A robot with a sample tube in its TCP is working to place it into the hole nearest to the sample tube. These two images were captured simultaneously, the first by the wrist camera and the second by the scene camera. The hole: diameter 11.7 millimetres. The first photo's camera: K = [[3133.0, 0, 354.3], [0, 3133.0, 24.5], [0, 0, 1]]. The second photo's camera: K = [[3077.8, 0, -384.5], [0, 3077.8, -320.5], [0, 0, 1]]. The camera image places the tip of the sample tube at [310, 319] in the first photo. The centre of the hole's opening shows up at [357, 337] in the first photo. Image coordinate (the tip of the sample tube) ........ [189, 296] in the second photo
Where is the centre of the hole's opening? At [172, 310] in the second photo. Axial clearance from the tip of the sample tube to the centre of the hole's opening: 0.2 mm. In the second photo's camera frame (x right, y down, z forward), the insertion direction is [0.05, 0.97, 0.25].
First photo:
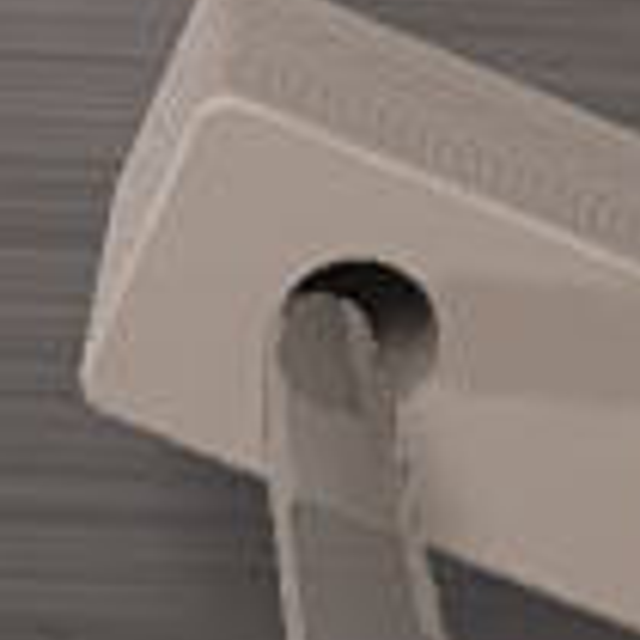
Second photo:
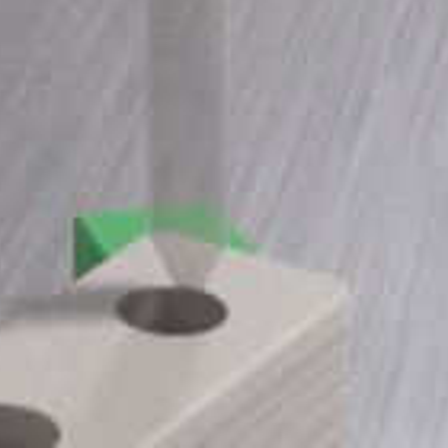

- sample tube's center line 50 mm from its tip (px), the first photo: [357, 589]
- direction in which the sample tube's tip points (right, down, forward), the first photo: [-0.07, -0.20, 0.98]
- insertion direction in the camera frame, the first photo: [-0.03, -0.20, 0.98]
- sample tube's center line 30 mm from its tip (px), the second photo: [187, 33]
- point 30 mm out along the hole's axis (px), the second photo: [170, 41]
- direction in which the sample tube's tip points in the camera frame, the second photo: [0.06, 0.96, 0.29]
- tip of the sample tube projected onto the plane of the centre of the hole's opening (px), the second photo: [189, 297]
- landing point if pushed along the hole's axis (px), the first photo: [310, 318]
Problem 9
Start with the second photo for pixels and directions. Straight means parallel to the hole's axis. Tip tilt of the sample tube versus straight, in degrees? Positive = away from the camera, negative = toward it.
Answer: +2°
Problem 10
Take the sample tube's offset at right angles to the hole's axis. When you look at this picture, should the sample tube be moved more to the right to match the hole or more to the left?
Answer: left
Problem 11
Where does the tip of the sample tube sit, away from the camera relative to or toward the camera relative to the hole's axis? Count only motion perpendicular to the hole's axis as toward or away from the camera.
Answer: away
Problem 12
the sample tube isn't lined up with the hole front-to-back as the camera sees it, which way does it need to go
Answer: forward, toward the camera
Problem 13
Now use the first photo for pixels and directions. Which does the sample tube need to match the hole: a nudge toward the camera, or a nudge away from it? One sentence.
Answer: It needs a nudge away from the camera.
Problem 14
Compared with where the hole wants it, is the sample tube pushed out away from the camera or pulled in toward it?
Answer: Pulled in
